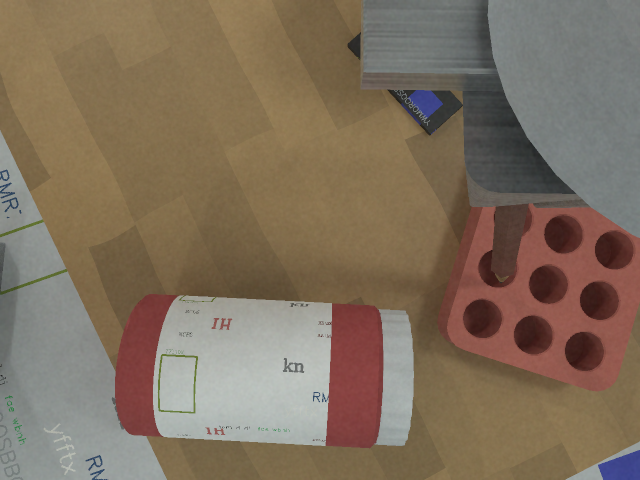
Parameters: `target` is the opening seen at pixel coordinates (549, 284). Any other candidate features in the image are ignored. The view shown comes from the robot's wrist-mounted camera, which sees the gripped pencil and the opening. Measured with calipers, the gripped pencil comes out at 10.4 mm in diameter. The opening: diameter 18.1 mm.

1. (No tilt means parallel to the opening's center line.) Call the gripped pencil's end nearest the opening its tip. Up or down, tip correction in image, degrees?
Up 16°
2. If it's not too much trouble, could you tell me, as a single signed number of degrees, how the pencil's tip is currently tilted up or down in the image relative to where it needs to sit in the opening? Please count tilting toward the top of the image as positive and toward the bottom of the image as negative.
-16°
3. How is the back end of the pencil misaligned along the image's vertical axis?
Tilted up
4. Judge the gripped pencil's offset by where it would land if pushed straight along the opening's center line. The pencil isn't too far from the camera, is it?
No, it isn't.
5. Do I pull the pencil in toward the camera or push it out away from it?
Push it out away from the camera, 25 mm.
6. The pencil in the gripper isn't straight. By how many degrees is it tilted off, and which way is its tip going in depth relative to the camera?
18°, tip away from the camera
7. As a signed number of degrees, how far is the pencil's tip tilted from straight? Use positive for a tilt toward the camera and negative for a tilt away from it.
-18°
